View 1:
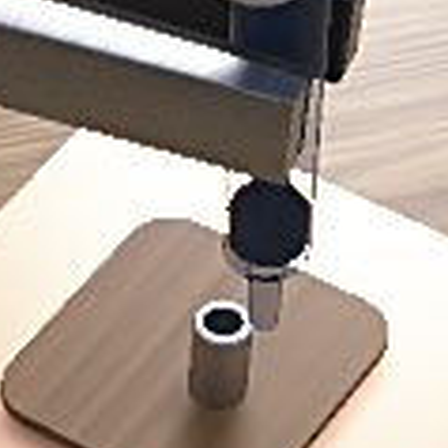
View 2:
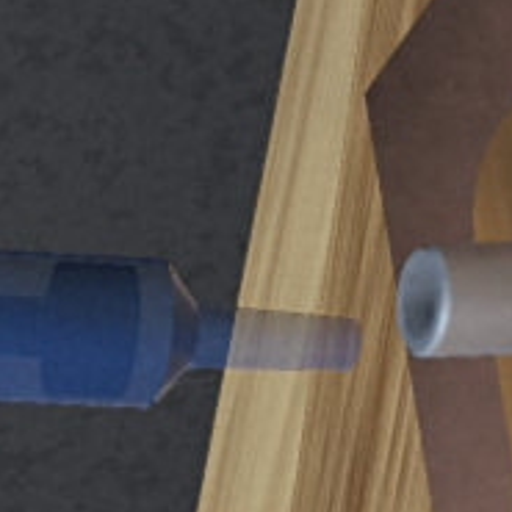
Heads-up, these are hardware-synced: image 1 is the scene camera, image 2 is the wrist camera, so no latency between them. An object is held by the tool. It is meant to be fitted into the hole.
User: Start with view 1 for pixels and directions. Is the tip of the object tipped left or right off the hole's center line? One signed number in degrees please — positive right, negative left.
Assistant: +2
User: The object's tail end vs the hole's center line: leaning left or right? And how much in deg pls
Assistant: 2° left
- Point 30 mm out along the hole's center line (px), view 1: [236, 172]
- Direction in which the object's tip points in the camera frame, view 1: [0.09, 0.55, 0.83]
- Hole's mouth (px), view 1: [223, 321]
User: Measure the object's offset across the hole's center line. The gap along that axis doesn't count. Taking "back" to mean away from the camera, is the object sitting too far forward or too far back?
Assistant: too far forward
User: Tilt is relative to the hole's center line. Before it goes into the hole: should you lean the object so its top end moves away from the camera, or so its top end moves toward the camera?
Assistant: away
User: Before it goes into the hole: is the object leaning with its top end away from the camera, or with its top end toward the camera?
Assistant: toward
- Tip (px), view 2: [351, 344]
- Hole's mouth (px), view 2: [418, 301]
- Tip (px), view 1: [263, 319]
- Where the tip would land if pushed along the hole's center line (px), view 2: [389, 342]
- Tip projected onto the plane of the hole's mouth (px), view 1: [261, 335]
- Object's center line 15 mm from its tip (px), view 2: [172, 334]
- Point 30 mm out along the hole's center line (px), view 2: [50, 315]
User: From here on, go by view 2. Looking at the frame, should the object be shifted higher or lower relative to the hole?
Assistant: Higher
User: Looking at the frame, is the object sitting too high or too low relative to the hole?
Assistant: Too low
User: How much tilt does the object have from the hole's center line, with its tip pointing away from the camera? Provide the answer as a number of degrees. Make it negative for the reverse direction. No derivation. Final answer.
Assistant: -4
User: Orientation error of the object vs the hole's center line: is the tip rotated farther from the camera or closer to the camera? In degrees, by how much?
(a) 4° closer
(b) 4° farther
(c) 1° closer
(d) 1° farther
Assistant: a
